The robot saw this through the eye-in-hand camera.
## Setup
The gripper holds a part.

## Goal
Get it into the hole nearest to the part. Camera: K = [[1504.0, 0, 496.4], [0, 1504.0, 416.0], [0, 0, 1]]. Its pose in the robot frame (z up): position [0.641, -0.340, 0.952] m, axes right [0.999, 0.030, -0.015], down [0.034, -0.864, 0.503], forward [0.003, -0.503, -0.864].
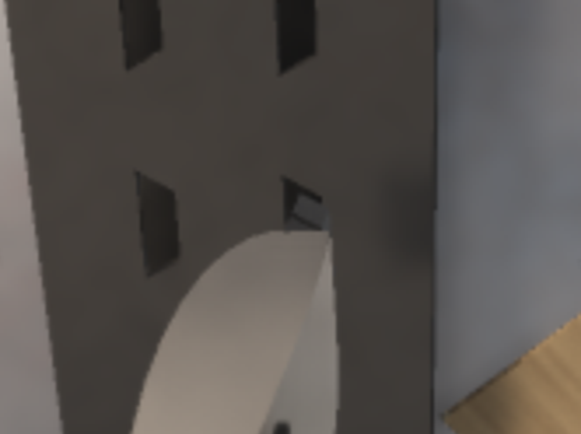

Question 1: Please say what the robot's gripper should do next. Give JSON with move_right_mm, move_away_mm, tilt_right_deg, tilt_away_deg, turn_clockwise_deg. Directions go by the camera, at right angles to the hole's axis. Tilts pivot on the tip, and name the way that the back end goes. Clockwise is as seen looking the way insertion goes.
{"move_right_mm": -2.2, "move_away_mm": 3.2, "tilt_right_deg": 2, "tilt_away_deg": 0, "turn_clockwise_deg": 2}

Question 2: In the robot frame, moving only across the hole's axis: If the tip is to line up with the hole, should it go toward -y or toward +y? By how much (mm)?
-y, 2.5 mm

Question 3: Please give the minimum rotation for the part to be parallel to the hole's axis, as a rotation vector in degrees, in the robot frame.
[0, 2, 0]

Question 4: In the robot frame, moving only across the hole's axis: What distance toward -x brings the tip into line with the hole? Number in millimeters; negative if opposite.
3.0

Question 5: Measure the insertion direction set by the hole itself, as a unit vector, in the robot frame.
[0.00, 0.00, -1.00]

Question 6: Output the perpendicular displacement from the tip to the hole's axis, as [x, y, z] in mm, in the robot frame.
[-3.0, -2.5, 0.0]

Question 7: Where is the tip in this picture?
[318, 240]

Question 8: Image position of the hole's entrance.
[303, 231]

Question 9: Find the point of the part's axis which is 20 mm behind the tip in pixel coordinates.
[291, 308]

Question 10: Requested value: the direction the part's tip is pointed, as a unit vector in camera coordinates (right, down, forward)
[0.05, -0.49, 0.87]

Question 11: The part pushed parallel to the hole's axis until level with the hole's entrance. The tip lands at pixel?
[326, 214]

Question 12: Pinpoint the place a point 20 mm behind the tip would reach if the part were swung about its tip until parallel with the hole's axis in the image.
[298, 310]
